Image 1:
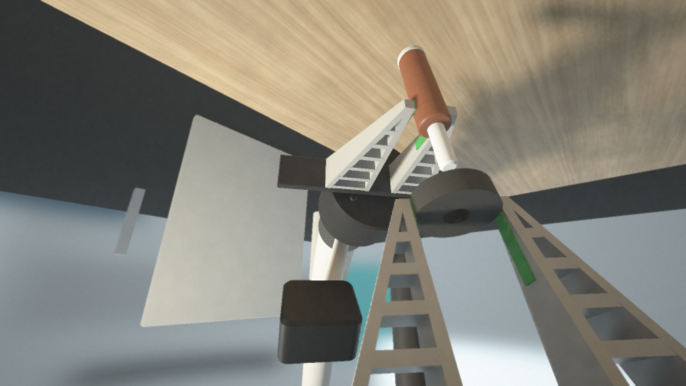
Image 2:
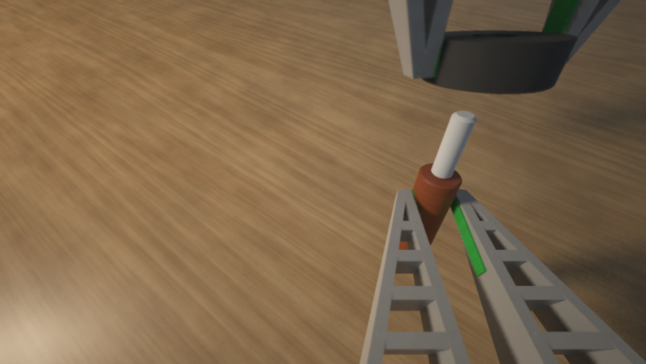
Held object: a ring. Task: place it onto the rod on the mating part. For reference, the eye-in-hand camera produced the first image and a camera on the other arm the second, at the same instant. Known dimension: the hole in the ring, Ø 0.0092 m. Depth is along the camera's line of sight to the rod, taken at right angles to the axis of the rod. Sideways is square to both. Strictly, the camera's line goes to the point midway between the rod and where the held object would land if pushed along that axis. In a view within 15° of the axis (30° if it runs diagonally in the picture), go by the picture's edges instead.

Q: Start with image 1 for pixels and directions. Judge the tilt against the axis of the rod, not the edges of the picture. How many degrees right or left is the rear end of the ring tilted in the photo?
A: 2° right.

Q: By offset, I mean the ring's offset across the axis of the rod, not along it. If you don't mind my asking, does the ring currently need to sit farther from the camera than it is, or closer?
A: closer

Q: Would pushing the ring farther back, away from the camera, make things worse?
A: Yes

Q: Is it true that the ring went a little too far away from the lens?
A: Yes

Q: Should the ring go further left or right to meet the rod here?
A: right

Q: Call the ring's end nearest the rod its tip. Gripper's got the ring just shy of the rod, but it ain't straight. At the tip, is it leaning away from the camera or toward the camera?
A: Away

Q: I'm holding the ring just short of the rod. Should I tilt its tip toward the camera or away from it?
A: Toward the camera.

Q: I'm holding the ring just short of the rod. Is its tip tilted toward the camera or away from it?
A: Away from the camera.
